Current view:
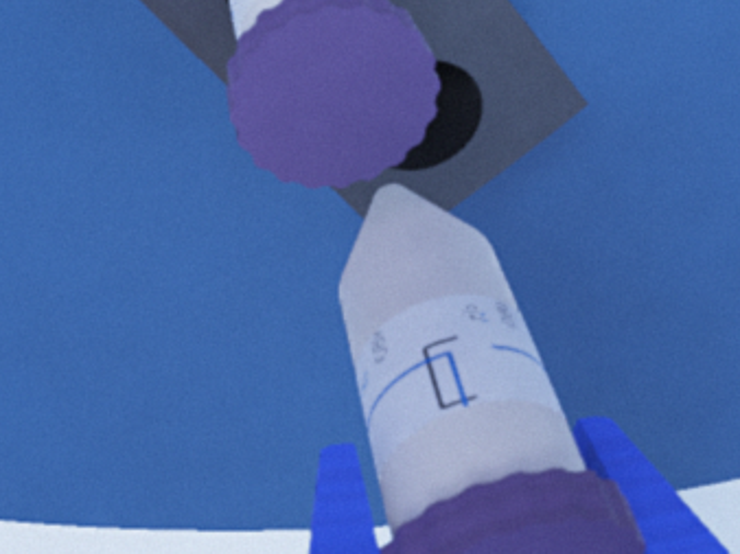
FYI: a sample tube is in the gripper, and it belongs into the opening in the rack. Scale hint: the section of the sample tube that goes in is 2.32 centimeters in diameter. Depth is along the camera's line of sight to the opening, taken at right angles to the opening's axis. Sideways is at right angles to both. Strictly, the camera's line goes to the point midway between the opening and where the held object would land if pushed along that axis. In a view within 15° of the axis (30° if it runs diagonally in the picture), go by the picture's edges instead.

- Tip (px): (390, 198)
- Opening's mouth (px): (421, 117)
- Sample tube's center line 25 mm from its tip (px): (424, 300)
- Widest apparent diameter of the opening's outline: 130 px
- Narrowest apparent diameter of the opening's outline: 104 px
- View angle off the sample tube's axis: 38°
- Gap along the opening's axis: 28.6 mm
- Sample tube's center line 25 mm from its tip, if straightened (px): (427, 299)
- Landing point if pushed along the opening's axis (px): (358, 109)

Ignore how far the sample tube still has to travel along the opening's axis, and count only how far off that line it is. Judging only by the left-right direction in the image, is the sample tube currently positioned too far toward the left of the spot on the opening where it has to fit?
Yes

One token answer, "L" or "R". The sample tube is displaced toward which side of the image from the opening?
L

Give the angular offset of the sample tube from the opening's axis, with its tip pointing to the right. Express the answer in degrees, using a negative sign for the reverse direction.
+1

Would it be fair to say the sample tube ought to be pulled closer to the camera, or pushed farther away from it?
pushed
